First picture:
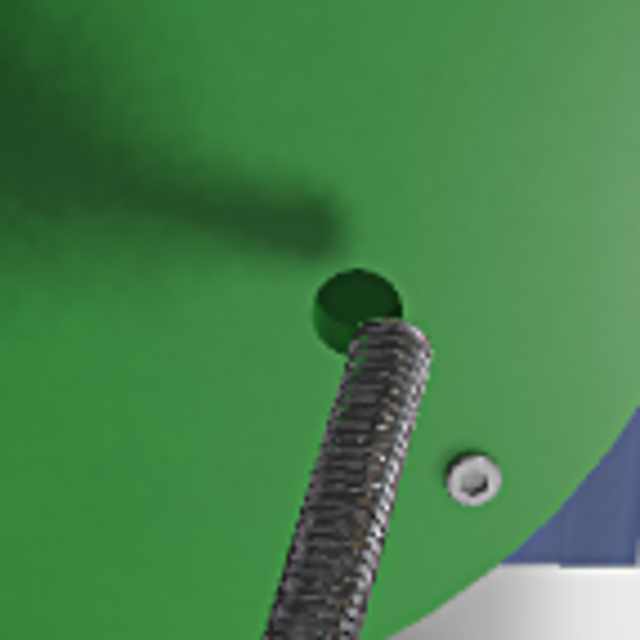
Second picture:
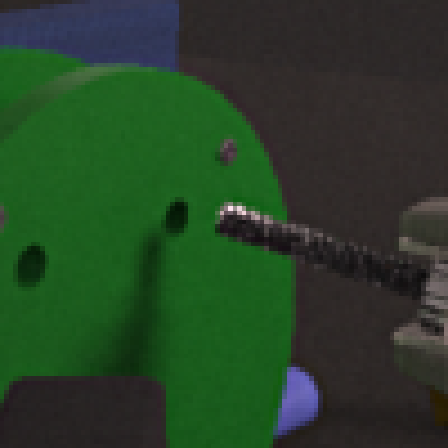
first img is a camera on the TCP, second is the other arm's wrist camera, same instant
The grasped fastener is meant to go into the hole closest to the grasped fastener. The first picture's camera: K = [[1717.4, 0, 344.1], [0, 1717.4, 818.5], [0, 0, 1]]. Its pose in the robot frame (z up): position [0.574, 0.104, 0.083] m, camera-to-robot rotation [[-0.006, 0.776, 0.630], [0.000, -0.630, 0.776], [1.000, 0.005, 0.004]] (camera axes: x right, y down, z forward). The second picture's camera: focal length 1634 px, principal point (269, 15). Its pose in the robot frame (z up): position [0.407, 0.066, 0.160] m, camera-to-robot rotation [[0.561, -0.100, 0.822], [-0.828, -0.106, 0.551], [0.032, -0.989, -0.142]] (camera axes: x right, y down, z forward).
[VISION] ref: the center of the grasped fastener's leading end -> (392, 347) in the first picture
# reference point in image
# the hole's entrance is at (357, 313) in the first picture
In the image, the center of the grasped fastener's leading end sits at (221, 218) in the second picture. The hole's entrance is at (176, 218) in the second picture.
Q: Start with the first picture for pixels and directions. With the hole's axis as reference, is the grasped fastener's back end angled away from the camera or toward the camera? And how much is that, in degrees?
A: Away, 16°
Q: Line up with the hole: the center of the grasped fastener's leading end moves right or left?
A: Left
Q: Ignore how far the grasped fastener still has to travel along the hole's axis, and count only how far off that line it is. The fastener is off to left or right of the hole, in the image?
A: Right
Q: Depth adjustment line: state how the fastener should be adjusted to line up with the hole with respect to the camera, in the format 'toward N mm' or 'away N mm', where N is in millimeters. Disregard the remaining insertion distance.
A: away 2.0 mm
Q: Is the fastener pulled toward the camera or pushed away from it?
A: pulled
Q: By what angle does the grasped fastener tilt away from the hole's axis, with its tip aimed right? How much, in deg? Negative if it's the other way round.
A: 12
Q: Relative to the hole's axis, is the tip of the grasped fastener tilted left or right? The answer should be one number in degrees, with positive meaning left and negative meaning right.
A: -12
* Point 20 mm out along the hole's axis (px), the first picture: (358, 431)
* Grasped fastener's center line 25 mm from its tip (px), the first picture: (320, 605)
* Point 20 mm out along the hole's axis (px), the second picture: (272, 239)
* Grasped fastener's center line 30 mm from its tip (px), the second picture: (390, 273)
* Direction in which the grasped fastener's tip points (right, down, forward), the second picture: [-0.93, -0.27, 0.26]
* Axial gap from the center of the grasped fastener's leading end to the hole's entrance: 11.1 mm
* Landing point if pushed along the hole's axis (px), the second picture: (169, 207)
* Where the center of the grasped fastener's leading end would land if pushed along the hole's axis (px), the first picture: (389, 287)
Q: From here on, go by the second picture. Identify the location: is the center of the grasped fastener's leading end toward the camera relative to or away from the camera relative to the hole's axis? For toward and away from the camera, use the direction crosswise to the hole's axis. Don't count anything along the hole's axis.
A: Toward
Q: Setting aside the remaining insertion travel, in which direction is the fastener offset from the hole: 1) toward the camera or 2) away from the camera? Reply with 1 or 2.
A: 1
